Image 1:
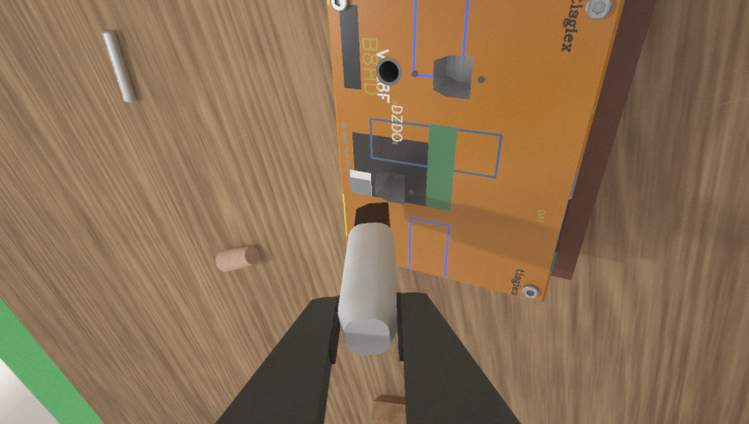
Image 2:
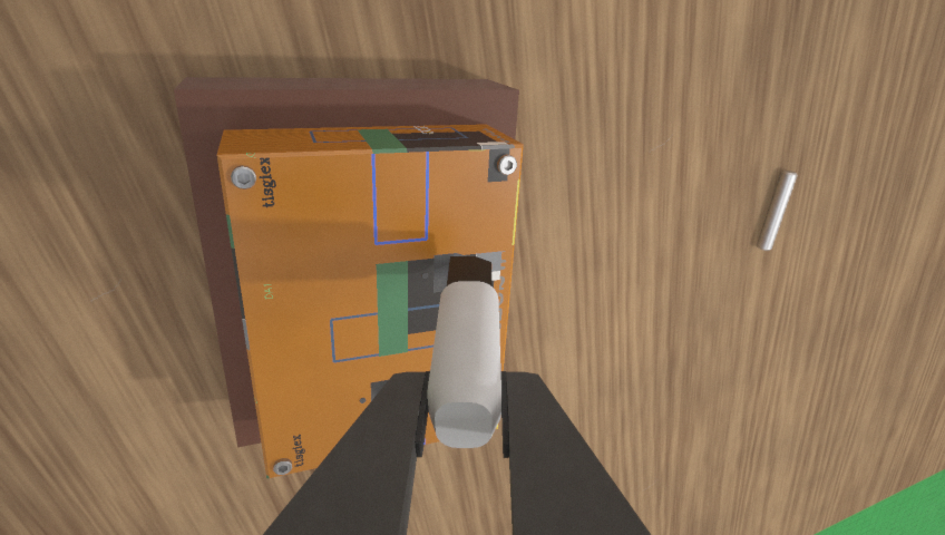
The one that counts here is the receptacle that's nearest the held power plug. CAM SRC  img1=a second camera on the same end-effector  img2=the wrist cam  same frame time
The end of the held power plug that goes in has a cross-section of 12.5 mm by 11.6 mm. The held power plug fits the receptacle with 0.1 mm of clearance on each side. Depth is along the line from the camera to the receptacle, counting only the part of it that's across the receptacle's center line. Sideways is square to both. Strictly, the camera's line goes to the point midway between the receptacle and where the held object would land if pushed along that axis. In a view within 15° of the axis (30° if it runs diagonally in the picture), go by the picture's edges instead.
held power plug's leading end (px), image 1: (373, 218)
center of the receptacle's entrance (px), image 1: (389, 187)
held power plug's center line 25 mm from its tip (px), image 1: (371, 259)
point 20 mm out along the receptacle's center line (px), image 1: (369, 215)
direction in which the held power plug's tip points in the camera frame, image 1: [0.03, -0.49, 0.87]
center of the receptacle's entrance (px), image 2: (452, 272)
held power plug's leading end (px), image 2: (471, 275)
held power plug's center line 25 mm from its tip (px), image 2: (468, 326)
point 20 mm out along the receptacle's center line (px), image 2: (474, 302)
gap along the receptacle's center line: 13.6 mm
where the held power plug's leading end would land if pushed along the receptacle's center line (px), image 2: (456, 255)
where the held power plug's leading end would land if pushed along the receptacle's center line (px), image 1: (387, 199)

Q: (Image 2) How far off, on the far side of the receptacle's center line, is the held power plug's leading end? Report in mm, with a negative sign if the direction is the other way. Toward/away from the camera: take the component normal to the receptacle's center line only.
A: -3.8

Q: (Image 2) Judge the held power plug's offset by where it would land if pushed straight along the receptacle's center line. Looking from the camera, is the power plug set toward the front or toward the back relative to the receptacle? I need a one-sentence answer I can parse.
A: It is set toward the front.

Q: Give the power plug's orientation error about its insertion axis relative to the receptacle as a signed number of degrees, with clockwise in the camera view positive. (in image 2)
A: -4.7°

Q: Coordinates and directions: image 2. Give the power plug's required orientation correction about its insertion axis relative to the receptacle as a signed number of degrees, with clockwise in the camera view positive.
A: 4.7°

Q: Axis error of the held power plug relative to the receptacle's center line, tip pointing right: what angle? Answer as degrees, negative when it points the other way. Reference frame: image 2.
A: 19.6

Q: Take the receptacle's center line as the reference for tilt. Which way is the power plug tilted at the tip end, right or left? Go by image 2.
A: Right

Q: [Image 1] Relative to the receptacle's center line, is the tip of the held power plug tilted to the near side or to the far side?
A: far side

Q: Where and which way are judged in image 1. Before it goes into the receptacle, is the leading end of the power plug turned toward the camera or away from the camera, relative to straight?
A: away

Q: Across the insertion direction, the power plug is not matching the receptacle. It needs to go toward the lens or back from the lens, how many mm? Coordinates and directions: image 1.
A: Toward the lens, 5.3 mm.

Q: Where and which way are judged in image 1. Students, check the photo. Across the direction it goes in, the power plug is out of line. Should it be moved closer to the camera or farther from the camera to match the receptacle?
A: Closer
